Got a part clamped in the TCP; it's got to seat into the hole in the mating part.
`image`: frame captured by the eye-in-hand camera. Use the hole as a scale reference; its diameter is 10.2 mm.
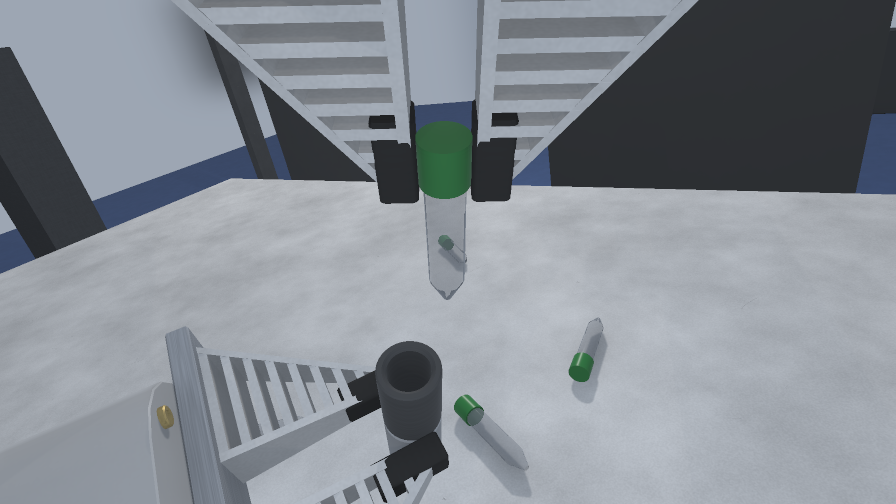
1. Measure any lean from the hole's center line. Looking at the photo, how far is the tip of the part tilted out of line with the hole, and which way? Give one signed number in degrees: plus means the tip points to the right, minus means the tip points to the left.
2°
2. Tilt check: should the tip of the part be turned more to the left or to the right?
left
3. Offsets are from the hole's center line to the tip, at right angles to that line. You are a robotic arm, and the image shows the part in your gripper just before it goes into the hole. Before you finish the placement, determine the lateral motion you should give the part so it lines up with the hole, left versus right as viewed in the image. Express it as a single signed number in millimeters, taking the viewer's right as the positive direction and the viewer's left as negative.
-9 mm
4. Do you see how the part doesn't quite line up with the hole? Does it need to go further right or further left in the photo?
It needs to go further left.
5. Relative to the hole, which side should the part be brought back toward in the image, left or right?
Left
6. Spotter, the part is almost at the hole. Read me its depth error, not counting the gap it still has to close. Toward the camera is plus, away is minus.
-18 mm
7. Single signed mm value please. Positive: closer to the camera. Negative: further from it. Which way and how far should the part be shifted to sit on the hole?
18
